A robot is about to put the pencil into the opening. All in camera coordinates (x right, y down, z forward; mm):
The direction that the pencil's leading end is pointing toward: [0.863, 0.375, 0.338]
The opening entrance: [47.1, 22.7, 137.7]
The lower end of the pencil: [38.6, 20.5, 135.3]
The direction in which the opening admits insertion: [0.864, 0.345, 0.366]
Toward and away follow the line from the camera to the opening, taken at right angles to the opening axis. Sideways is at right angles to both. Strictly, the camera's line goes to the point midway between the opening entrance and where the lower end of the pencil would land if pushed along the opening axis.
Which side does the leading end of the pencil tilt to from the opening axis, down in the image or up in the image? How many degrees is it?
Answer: 2° down
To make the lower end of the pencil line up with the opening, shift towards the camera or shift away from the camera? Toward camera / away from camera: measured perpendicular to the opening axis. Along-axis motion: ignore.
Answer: towards
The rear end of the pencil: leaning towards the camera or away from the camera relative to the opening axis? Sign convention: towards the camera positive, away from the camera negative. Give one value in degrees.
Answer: -2
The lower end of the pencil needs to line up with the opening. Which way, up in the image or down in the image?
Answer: up
